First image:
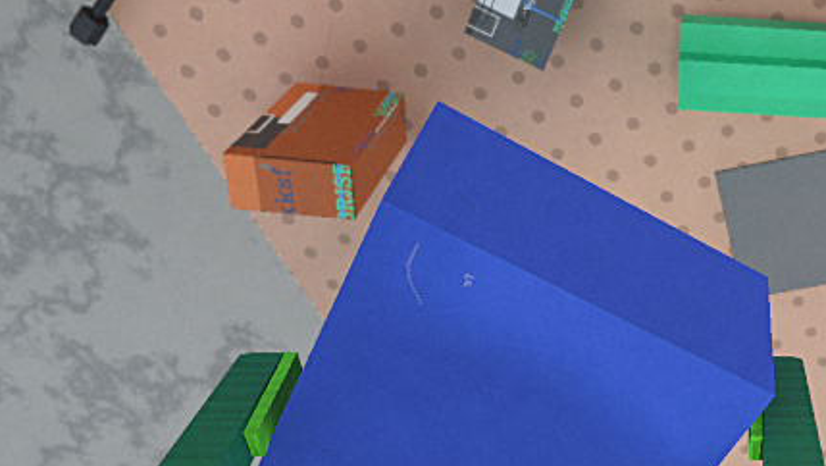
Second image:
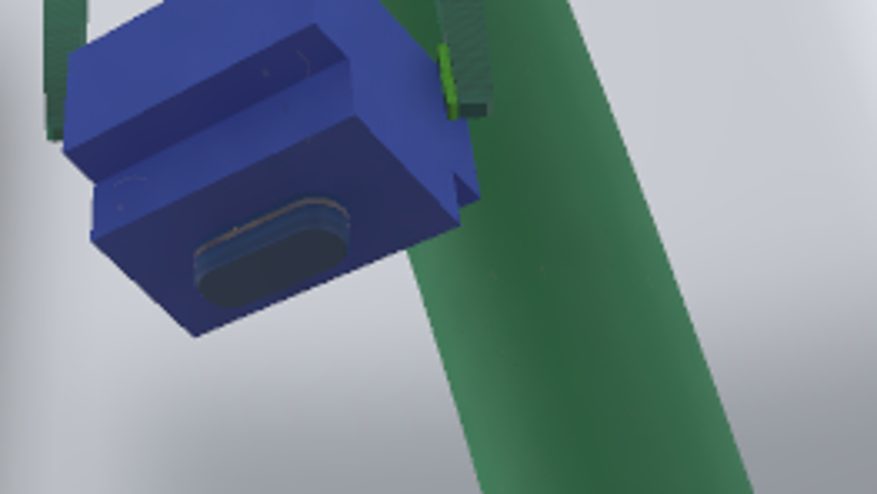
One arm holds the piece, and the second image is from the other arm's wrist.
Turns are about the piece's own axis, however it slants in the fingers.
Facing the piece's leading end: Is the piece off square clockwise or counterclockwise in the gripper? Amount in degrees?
30.7° counterclockwise
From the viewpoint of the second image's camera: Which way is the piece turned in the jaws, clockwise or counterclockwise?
Counterclockwise
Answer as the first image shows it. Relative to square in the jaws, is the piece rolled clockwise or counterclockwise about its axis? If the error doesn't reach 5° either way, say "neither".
Clockwise
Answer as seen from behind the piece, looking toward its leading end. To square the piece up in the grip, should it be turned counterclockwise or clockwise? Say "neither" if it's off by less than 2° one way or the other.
Counterclockwise
